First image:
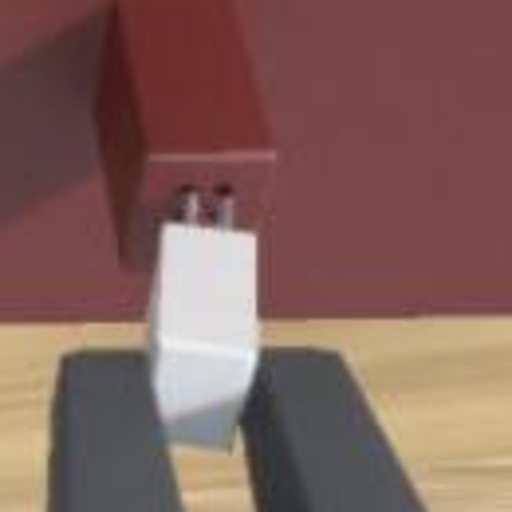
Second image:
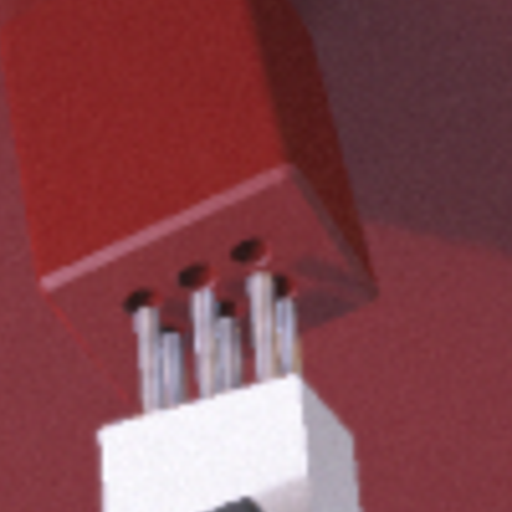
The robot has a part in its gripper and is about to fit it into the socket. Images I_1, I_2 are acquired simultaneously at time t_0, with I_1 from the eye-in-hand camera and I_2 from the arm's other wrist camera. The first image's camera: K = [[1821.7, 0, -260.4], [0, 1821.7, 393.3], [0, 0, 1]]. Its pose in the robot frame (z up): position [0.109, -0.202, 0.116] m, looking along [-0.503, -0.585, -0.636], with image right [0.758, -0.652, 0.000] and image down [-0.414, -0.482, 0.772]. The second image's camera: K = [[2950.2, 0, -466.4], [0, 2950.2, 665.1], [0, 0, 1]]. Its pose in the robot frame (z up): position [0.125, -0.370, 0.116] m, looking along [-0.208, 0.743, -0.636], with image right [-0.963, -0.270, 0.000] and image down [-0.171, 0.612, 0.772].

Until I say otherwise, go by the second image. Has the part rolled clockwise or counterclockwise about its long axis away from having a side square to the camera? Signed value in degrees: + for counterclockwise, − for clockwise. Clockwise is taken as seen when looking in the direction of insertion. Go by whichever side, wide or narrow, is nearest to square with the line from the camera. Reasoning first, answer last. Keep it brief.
Across its tip, its midline runs from [152, 328] to [279, 290]
Square to the camera, that would run from [146, 317] to [284, 301]
So it's rolled about 20° counterclockwise
=> 20
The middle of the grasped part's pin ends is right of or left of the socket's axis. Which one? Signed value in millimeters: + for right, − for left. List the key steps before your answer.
Tip at [215, 309], socket at [209, 296]
Gap along the axis ≈ 1.0 mm
Pushed straight in, it lands at [211, 294]
Its miss has a component of 2.7 px right
Scale that way ≈ 24.02 px/mm
Offset = 2.7 / 24.02 = 0.1 mm
=> 0.1
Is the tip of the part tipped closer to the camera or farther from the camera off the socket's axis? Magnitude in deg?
Closer, 14 degrees
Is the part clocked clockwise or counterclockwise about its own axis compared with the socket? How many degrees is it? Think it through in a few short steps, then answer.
Across its tip, its midline runs from [152, 328] to [279, 290]
Matched to the socket, that would run from [152, 328] to [279, 289]
So it's rolled about 1° clockwise
=> Clockwise, 1 degree
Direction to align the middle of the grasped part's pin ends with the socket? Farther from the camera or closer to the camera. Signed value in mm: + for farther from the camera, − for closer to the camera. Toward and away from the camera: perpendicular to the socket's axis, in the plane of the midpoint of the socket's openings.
0.1
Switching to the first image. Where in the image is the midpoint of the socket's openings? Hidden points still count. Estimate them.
[198, 218]
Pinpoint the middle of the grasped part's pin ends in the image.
[201, 229]
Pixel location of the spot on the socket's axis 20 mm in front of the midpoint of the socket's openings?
[247, 438]
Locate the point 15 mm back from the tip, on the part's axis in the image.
[196, 361]
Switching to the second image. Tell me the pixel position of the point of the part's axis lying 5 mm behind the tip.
[224, 412]
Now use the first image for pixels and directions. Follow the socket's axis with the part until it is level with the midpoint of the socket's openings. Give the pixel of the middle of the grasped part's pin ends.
[199, 219]
